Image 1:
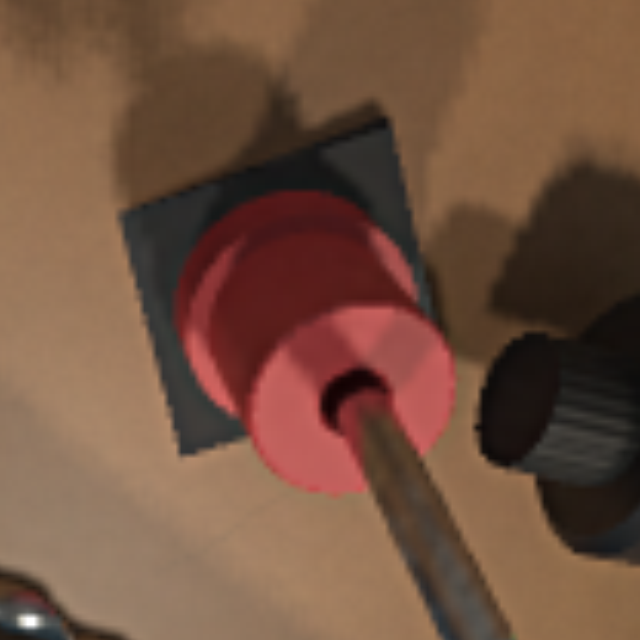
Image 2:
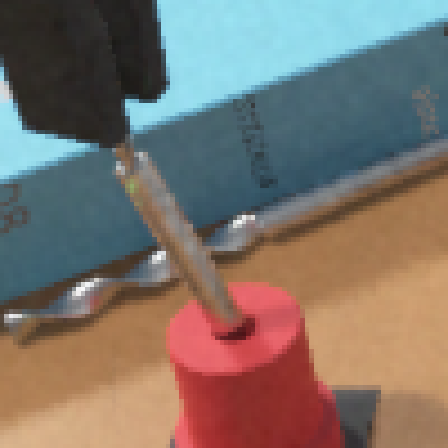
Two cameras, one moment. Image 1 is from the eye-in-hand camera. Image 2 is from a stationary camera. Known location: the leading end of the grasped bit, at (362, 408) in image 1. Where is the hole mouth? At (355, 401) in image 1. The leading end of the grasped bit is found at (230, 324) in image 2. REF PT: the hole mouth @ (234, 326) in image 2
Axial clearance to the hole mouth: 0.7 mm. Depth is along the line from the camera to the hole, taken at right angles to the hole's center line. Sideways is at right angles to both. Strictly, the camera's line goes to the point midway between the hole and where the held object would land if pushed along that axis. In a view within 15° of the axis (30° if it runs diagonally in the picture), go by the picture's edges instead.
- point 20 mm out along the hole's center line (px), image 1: (421, 503)
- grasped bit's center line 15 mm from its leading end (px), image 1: (418, 519)
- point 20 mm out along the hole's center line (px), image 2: (211, 224)
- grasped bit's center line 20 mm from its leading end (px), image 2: (169, 226)
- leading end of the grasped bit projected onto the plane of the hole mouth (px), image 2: (230, 328)
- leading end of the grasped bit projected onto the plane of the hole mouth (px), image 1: (359, 404)
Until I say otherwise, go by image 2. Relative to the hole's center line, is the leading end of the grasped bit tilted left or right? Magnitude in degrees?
right, 15 degrees
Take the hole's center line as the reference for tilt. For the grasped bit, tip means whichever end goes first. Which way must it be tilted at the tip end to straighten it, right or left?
left
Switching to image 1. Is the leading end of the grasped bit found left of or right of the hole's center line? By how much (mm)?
0 mm
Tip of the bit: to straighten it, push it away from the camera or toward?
Away
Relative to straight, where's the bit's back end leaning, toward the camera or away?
It's leaning away from the camera.
